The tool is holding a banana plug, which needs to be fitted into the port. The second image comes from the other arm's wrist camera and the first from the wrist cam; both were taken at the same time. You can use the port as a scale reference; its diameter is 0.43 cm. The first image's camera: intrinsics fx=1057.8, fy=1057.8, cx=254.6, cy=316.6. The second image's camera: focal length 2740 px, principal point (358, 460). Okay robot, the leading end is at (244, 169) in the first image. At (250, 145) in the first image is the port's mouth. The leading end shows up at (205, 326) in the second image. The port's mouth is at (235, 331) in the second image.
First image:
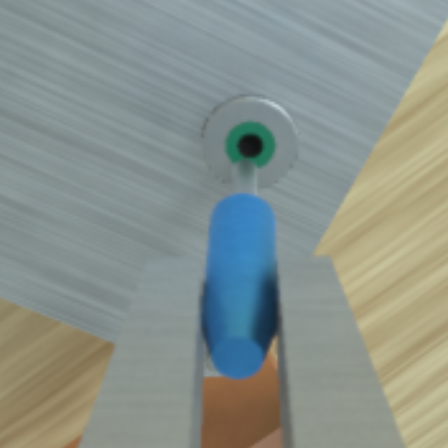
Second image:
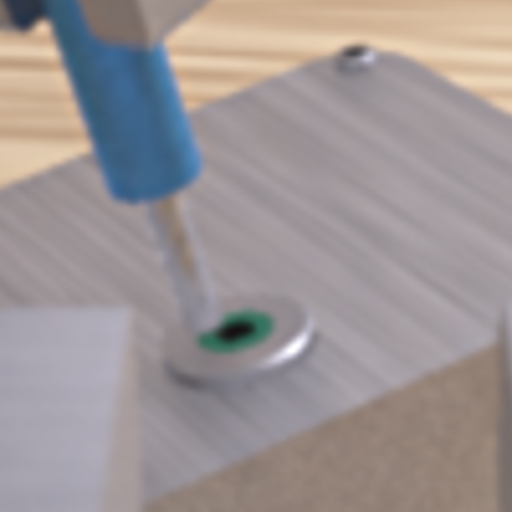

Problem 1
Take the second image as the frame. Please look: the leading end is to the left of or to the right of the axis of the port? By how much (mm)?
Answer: 3 mm left

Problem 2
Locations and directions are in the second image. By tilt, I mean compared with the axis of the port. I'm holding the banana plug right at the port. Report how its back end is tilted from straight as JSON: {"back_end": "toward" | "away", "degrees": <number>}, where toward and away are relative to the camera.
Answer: {"back_end": "toward", "degrees": 2}

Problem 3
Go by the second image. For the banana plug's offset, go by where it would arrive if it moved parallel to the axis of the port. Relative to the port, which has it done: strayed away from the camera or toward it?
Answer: toward

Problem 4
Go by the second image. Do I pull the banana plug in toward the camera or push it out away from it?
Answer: Push it out away from the camera, 2 mm.

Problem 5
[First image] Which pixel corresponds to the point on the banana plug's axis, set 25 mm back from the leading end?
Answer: (241, 246)

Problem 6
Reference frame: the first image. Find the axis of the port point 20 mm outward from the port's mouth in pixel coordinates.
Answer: (252, 193)

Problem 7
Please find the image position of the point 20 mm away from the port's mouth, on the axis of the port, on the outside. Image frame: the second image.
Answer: (194, 158)

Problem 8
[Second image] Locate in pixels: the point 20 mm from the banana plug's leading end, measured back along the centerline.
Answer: (148, 158)

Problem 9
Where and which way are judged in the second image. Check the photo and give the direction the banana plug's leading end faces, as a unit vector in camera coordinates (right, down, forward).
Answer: [0.24, 0.79, 0.57]

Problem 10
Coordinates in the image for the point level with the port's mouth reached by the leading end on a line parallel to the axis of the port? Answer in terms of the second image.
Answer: (210, 345)

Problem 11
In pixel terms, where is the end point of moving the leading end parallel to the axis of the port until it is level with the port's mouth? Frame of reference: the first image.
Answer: (244, 164)
